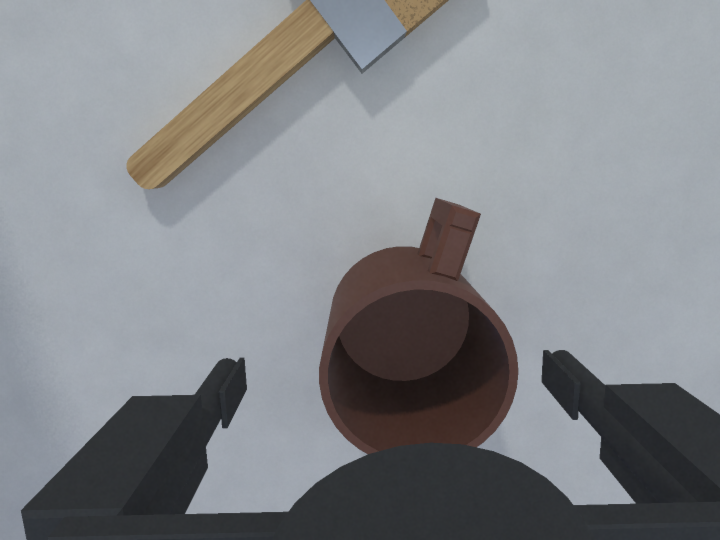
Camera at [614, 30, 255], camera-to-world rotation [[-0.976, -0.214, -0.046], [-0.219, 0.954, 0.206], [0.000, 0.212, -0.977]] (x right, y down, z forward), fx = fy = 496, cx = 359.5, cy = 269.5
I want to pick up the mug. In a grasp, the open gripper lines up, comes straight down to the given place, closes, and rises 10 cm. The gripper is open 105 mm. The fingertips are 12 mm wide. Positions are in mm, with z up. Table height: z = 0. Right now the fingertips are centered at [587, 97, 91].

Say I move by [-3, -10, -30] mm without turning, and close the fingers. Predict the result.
It's held firmly, and lifts cleanly.
